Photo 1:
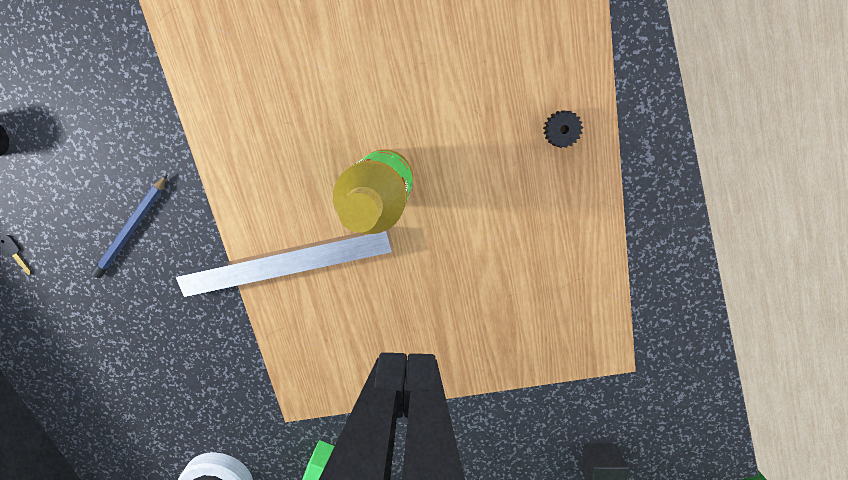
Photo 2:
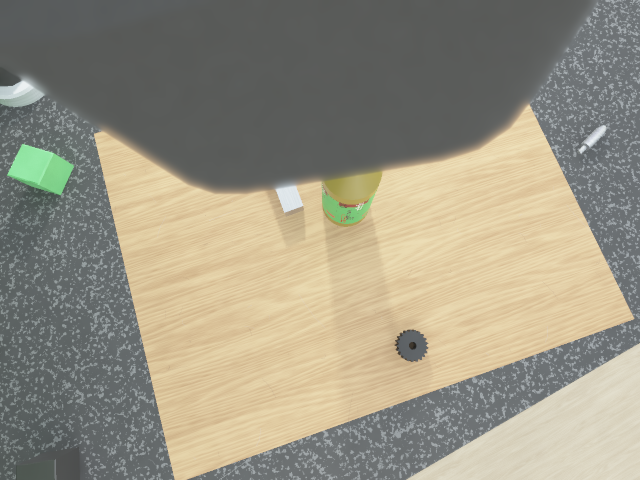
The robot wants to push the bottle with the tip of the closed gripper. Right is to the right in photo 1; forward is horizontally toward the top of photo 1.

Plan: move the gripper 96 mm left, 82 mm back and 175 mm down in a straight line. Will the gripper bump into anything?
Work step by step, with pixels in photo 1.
Path of the gripper's tip: (407, 366) to (305, 329)
Height above the table: 302 mm to 128 mm
Nothing is in the way.
Answer: No.
